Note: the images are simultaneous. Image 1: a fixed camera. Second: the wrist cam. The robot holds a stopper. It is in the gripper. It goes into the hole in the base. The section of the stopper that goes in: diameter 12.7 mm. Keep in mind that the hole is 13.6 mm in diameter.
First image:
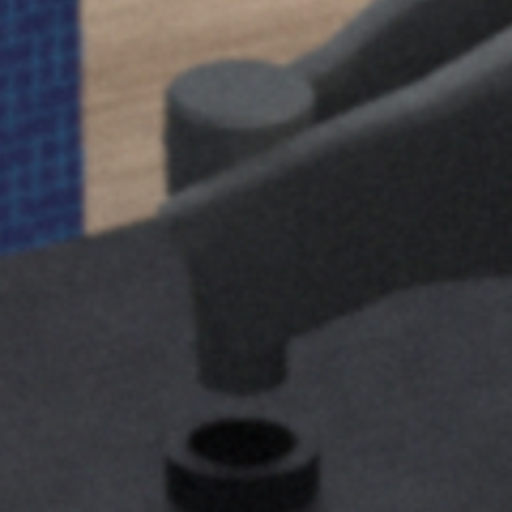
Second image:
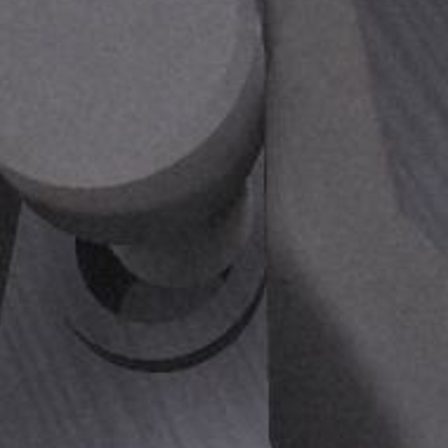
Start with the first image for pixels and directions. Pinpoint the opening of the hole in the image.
(242, 442)
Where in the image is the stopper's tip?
(240, 371)
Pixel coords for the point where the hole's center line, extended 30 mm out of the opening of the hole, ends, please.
(241, 217)
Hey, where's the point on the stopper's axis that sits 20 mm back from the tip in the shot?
(239, 227)
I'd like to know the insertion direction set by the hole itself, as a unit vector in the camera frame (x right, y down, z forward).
[-0.02, 0.93, 0.38]
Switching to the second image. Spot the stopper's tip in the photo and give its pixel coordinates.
(179, 210)
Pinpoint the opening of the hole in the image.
(156, 239)
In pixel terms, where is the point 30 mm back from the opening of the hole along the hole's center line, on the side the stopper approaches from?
(125, 125)
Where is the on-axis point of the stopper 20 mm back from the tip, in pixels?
(144, 130)
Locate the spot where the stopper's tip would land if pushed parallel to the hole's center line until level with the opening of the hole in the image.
(184, 237)
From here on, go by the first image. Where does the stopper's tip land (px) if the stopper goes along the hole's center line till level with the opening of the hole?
(241, 433)
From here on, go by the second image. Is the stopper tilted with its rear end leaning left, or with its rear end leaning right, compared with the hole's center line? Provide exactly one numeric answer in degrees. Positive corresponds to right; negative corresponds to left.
-4
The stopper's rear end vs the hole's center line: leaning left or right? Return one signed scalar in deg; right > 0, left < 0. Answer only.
-4
